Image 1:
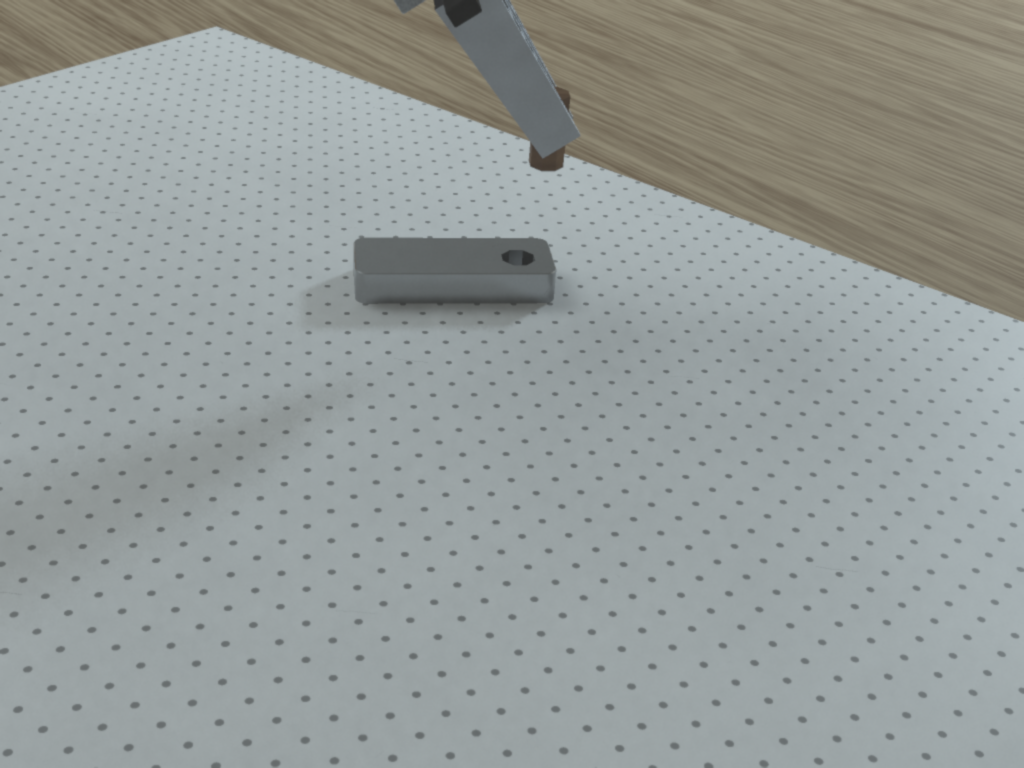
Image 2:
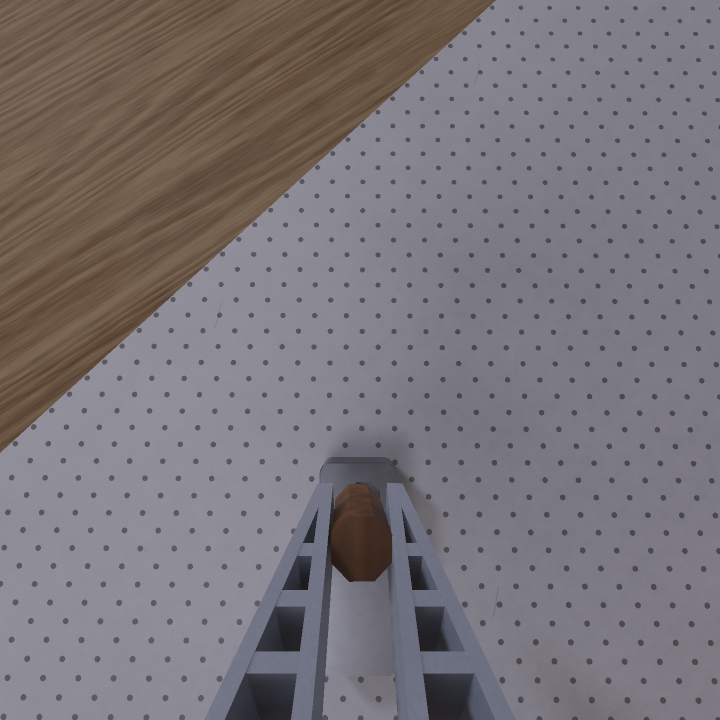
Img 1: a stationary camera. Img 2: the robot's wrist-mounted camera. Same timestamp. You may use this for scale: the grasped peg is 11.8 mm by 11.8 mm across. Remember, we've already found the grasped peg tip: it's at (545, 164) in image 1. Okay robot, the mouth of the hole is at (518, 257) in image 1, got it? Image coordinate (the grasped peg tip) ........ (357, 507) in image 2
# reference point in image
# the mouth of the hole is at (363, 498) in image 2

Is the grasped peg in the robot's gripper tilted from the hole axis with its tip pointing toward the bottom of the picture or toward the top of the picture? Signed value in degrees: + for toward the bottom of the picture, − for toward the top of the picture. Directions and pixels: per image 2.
0
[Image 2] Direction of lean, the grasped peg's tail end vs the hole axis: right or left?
Right
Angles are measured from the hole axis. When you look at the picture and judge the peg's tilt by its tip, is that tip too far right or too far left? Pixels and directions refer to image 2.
The tip is too far left.
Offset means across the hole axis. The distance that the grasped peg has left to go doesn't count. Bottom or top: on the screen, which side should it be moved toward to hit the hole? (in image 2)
bottom
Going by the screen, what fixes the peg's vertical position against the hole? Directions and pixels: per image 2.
Bring it lower
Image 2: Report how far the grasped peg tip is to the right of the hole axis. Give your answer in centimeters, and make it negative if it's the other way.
-0.20
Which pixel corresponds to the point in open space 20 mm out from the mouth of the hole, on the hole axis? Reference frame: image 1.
(521, 208)
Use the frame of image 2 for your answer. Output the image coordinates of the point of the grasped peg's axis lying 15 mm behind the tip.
(359, 526)
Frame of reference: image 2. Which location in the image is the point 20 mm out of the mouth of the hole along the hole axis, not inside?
(364, 516)
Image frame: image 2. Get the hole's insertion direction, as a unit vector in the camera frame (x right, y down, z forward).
[0.00, 0.11, 0.99]
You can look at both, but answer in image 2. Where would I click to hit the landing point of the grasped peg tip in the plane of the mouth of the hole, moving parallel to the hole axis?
(358, 477)
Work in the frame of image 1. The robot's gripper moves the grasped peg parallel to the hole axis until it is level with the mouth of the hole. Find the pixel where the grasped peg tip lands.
(538, 255)
